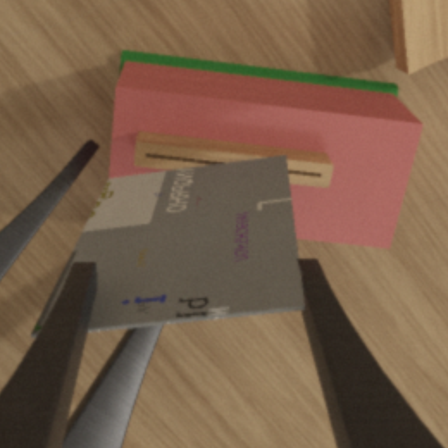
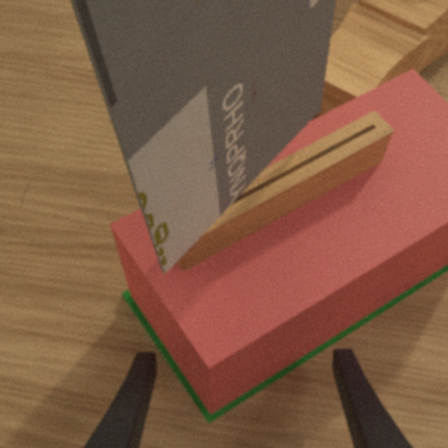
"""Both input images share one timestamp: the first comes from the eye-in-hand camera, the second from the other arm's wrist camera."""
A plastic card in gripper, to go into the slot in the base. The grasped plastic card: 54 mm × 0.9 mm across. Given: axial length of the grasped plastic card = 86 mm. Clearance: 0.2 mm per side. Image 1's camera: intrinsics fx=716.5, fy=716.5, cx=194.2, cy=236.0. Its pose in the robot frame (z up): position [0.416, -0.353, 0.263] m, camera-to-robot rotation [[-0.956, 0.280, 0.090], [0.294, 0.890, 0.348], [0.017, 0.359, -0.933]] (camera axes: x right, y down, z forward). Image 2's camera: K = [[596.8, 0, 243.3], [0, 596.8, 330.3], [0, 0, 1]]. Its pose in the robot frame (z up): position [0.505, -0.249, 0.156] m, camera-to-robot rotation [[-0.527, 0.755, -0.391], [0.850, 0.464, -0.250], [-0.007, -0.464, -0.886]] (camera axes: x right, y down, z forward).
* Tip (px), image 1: (196, 167)
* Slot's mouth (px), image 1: (233, 165)
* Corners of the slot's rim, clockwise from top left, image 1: (149, 153), (318, 173), (317, 177), (148, 157)
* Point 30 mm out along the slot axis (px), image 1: (240, 204)
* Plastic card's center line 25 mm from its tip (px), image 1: (189, 200)
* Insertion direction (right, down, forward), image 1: [-0.01, -0.43, 0.90]
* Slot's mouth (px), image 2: (284, 174)
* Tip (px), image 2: (245, 187)
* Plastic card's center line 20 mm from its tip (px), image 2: (243, 125)
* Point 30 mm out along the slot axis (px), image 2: (300, 70)
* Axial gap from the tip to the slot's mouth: 4 mm
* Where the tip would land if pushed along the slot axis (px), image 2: (244, 198)
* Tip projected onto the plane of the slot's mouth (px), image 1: (196, 163)
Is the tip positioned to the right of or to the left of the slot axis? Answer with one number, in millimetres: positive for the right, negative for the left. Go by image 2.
-8
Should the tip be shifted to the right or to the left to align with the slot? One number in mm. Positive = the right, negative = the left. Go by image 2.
+8
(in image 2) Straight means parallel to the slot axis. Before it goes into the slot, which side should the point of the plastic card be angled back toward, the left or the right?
It should be angled back toward the left.
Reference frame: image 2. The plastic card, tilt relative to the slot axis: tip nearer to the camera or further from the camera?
Further
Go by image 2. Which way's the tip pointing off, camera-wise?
Away from the camera.
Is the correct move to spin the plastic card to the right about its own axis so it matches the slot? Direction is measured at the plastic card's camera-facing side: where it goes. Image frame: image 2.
No
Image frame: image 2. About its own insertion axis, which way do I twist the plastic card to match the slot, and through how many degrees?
Clockwise, through 17 degrees.
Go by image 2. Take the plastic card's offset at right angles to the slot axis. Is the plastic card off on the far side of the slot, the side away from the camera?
No
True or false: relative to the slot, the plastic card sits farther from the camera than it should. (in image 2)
False
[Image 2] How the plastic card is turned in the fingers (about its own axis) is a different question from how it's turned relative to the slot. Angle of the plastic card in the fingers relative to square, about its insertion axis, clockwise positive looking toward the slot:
-9°
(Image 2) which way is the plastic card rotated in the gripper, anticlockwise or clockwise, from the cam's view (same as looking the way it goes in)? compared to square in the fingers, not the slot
anticlockwise
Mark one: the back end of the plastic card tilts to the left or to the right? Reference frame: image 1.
left
